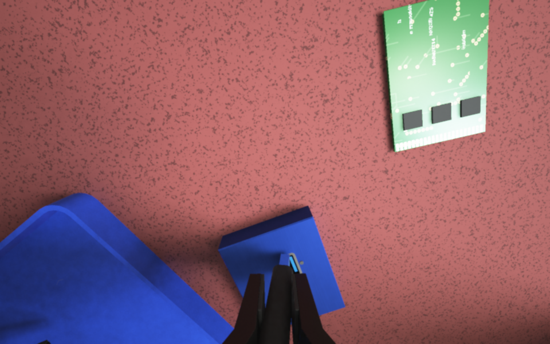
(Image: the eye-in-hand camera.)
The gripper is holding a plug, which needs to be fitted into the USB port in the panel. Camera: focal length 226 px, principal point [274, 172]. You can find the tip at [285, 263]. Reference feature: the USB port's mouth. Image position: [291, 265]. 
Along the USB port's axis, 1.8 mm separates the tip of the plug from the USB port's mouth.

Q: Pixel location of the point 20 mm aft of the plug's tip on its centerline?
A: [281, 295]
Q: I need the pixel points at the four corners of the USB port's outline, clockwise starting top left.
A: [283, 257], [292, 254], [300, 273], [291, 276]
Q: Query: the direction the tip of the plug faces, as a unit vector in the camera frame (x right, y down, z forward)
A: [0.13, -0.28, 0.95]
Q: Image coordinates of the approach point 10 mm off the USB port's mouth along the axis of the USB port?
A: [294, 279]
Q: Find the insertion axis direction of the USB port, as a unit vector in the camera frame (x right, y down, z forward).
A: [-0.04, -0.27, 0.96]
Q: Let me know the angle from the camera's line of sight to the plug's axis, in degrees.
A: 39
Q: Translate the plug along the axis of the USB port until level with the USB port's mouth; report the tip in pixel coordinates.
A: [285, 261]
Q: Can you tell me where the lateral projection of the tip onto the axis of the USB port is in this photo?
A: [292, 268]
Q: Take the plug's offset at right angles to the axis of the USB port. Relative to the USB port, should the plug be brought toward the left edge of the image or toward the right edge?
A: It should be brought toward the right edge.
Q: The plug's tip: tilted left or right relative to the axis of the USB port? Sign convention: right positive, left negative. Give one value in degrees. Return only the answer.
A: 9
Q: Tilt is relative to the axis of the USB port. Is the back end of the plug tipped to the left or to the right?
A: left
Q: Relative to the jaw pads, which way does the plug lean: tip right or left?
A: Right
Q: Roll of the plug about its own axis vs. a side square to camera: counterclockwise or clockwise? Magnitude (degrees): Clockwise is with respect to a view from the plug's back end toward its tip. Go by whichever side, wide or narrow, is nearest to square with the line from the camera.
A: 6 deg counterclockwise
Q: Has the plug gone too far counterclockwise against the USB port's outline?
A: No
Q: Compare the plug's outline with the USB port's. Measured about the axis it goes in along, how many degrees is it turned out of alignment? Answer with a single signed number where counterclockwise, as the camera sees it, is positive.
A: -20 degrees
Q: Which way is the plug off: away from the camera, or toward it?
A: toward
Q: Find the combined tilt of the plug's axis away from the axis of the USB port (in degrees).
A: 9
